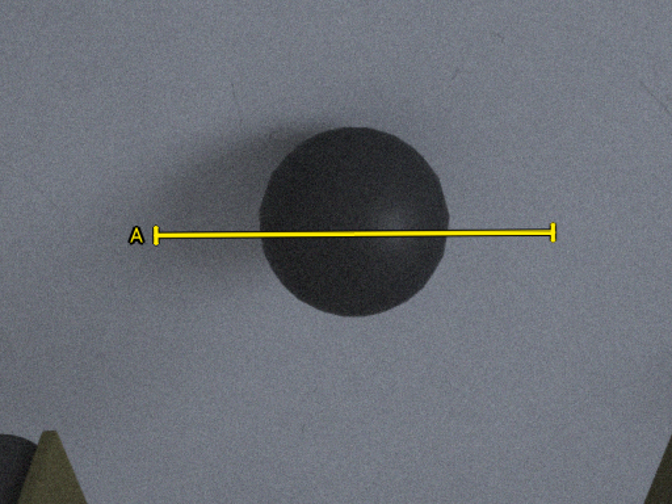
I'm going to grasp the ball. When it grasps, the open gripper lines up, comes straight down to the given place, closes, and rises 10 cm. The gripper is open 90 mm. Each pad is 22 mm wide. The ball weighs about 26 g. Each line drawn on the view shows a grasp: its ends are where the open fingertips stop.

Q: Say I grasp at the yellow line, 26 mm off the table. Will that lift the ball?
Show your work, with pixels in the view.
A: Open fingertips: (156, 235) and (553, 232)
Way in: clear.
The fingers overlap it by 17 mm from their tips.
Width at the pads: 41 mm
Once gripped, the pads press on it about 10° from head-on.
Weight: about 26 g
Center of mass: (354, 221), 1 mm horizontally from the middle of where it's gripped
The pads can hold that.
Answer: Yes.
